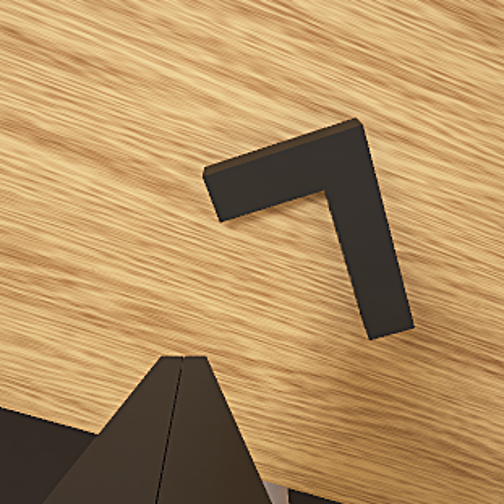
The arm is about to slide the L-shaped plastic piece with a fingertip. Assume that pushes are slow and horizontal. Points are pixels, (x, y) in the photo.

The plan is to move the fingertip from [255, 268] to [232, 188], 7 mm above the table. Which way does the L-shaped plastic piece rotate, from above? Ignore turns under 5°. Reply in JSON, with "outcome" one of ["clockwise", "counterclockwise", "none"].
{"outcome": "clockwise"}
